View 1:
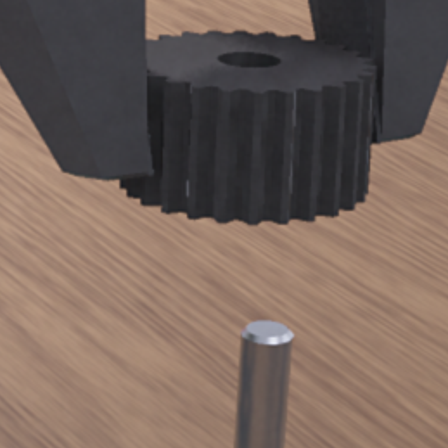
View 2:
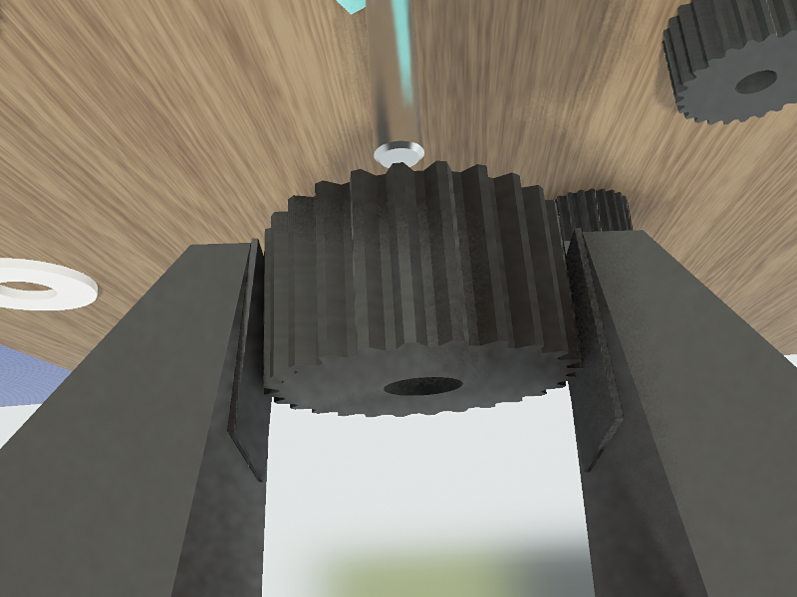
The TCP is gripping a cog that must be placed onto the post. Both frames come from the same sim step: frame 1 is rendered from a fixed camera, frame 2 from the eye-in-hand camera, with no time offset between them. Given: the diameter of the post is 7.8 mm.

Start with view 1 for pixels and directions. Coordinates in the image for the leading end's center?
(243, 186)
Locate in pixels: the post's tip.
(267, 328)
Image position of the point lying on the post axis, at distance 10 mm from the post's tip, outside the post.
(271, 266)
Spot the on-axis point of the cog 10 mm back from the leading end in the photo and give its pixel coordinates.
(246, 121)
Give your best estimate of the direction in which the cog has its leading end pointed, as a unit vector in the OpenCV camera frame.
[-0.06, 0.93, 0.37]
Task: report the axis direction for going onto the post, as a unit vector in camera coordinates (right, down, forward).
[-0.07, 0.91, 0.40]
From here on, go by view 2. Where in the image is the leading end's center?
(412, 240)
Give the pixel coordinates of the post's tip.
(399, 159)
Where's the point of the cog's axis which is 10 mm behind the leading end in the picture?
(417, 313)
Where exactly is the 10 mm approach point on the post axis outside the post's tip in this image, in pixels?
(403, 218)
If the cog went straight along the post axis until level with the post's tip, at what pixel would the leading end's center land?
(402, 116)
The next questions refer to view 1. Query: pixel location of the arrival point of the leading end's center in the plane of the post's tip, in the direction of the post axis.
(236, 300)
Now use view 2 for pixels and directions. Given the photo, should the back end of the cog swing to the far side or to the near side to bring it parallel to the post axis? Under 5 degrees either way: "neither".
neither
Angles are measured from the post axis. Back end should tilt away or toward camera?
away
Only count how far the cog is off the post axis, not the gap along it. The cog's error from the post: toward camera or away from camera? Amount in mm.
Toward camera, 11.4 mm.
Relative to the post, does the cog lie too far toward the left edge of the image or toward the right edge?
It lies too far toward the right edge.
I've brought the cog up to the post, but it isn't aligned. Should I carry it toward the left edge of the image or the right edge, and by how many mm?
The left edge, 1.0 mm
